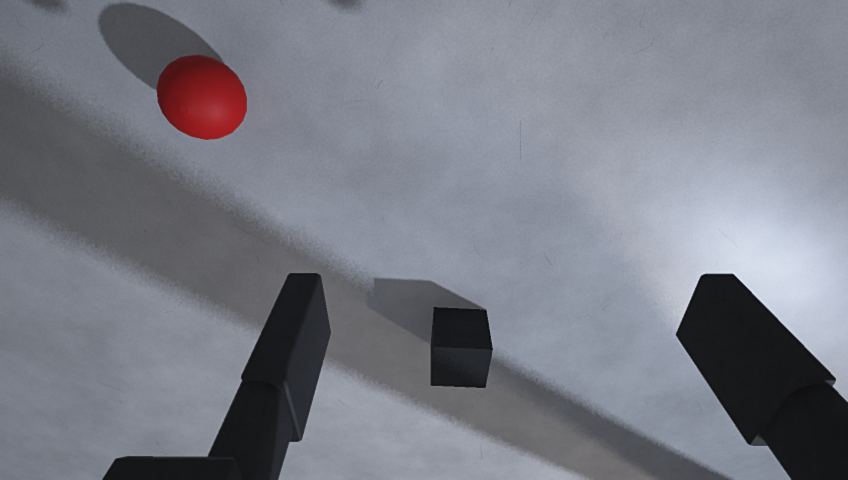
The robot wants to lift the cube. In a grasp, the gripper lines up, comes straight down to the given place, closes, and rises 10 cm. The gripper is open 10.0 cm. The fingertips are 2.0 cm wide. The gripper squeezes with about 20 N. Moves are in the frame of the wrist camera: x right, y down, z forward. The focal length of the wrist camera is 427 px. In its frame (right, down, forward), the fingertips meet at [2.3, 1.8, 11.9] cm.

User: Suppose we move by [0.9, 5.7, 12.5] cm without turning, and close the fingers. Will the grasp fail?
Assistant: No.

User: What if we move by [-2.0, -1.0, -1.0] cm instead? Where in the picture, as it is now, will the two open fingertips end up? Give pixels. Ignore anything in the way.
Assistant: [238, 271] and [630, 271]

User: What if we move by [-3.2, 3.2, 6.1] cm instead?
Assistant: [284, 359] and [521, 360]
